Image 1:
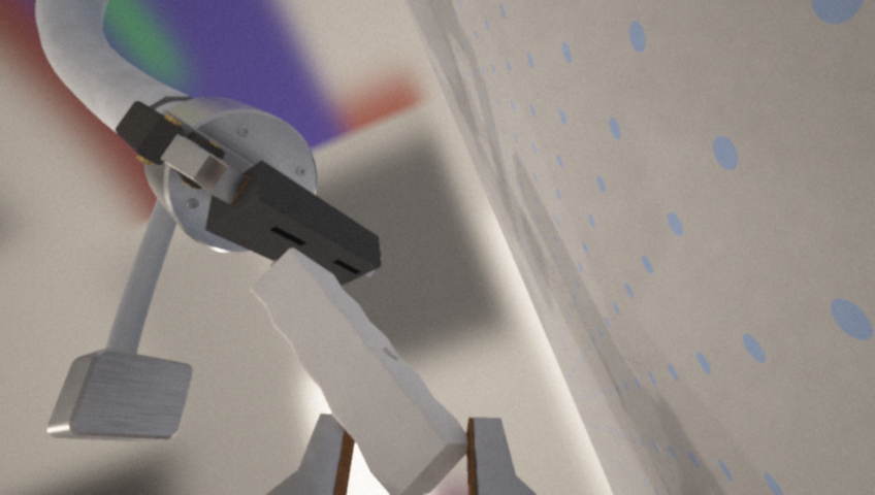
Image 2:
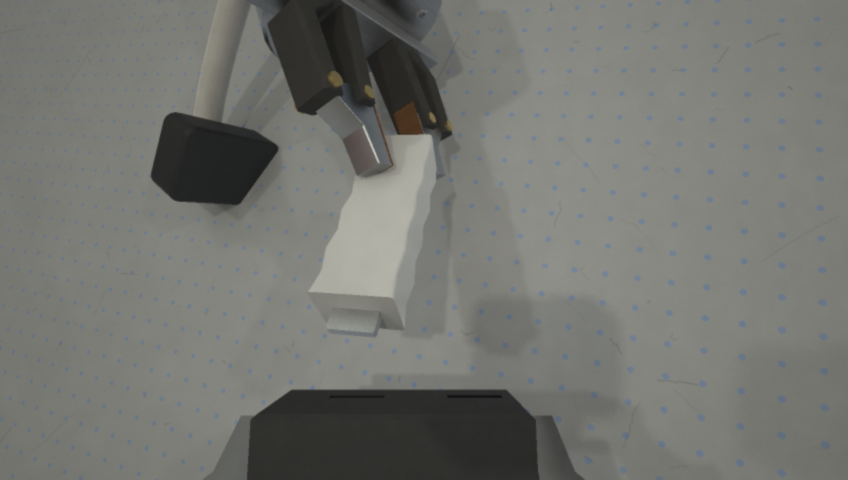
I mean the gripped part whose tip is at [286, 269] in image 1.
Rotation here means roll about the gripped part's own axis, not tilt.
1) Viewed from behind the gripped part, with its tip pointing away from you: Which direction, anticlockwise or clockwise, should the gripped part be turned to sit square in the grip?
Clockwise

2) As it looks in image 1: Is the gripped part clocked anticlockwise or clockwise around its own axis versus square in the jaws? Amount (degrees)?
Anticlockwise, 26 degrees
